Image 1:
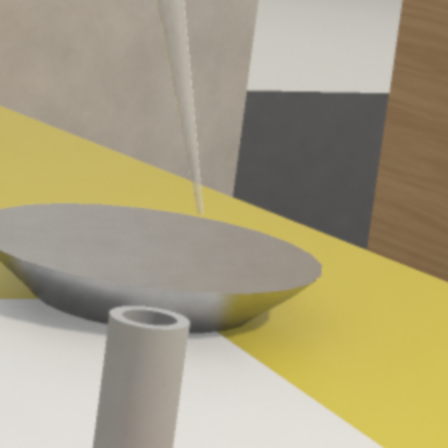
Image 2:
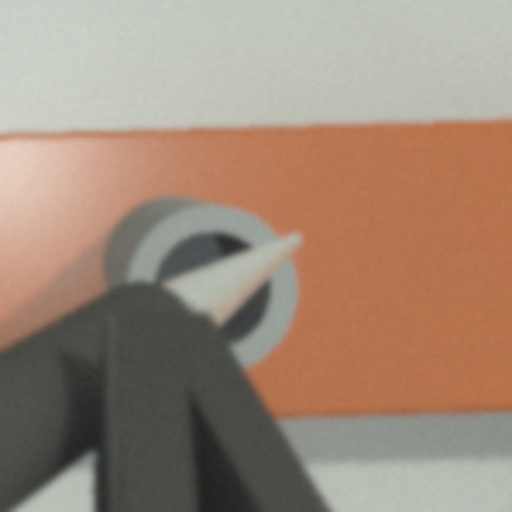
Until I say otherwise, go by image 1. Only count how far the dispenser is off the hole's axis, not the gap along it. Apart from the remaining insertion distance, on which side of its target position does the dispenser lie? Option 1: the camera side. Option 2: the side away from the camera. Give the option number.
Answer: 1
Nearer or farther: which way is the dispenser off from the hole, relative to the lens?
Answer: Nearer
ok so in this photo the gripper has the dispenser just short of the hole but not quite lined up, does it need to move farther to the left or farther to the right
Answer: farther to the left
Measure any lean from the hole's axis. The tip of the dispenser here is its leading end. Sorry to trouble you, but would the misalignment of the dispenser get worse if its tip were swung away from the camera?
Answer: No
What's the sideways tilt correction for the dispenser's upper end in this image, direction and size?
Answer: Right, 16°
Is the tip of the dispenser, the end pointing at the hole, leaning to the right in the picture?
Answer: Yes
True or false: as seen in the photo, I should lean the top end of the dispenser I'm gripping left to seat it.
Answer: False
